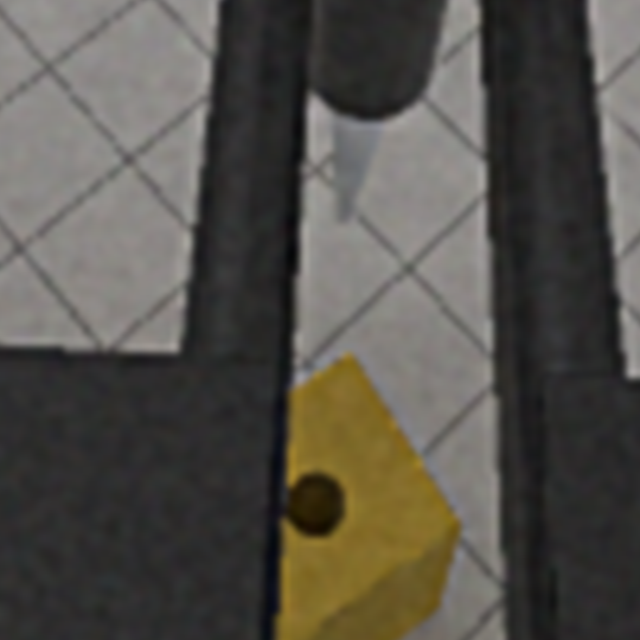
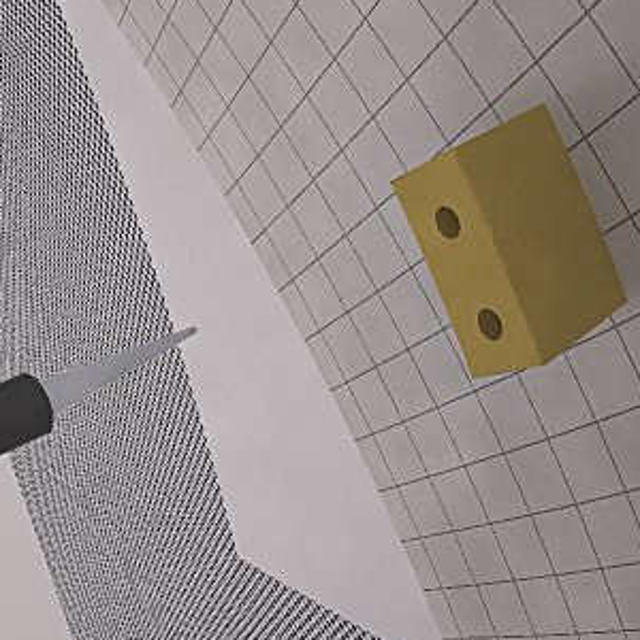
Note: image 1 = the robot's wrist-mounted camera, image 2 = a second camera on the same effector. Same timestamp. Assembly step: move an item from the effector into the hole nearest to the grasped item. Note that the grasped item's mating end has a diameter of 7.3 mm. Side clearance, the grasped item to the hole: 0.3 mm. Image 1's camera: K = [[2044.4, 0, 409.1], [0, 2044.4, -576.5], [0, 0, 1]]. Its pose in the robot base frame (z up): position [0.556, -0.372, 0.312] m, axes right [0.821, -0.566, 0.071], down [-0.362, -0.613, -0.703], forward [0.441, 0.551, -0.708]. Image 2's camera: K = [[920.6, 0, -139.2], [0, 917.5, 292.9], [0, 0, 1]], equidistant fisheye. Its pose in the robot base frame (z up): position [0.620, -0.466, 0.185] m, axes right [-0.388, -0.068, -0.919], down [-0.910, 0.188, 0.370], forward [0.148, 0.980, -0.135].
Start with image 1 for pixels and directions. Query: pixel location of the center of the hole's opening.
[315, 504]
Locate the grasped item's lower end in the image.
[342, 218]
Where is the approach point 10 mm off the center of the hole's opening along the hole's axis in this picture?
[318, 477]
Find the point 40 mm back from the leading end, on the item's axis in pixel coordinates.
[371, 35]
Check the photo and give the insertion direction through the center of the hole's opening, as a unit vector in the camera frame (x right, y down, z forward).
[-0.07, 0.70, 0.71]
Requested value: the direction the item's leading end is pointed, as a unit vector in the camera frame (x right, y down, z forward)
[-0.09, 0.69, 0.72]
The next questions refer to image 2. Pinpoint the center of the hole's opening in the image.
[447, 222]
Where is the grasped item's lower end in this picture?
[195, 329]
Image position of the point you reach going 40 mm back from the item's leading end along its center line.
[16, 411]
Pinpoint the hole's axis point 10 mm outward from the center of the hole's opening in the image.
[419, 238]
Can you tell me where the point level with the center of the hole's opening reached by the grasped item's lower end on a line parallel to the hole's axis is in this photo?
[426, 213]
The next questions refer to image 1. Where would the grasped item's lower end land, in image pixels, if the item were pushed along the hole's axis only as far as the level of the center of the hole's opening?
[317, 446]
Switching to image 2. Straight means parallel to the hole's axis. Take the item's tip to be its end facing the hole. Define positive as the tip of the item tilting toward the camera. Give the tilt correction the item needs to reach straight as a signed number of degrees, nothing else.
2
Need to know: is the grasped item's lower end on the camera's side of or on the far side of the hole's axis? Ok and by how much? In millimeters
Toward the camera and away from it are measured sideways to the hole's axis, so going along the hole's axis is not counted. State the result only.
far side, 5 mm
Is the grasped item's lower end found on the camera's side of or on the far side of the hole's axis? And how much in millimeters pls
far side, 5 mm
